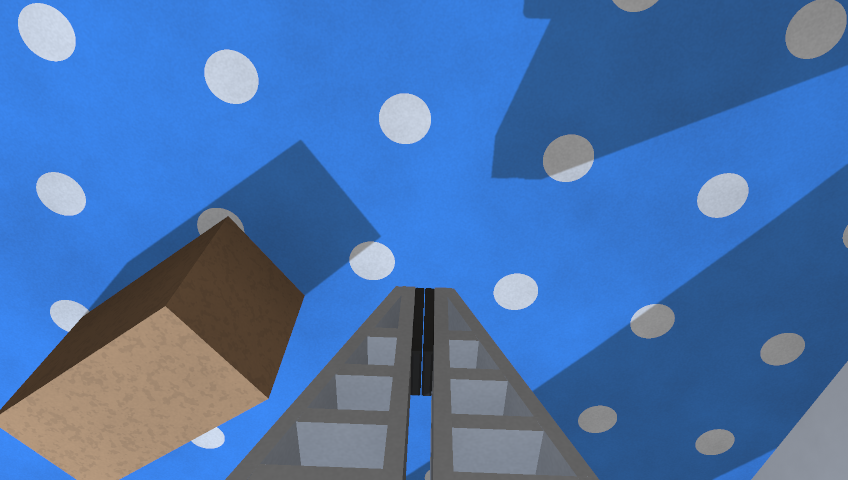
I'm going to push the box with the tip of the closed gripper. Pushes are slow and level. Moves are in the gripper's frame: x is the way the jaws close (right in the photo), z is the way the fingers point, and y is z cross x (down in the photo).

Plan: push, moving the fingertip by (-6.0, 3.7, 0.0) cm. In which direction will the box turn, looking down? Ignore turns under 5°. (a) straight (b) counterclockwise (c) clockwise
c

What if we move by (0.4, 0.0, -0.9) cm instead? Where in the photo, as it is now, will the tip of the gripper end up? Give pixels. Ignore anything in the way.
(441, 332)

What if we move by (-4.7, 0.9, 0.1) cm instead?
(240, 326)
